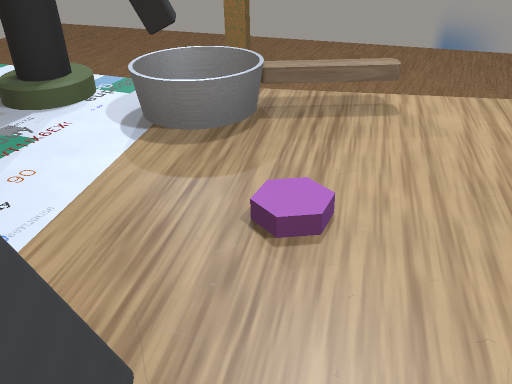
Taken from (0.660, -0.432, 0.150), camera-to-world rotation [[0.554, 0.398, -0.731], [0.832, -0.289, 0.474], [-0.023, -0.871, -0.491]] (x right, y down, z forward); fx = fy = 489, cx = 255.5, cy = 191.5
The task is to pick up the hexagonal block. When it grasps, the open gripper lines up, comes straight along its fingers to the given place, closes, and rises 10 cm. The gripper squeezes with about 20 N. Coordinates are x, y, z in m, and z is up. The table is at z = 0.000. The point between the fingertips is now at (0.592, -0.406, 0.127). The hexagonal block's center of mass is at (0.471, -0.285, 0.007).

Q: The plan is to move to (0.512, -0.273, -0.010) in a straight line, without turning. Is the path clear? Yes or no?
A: No
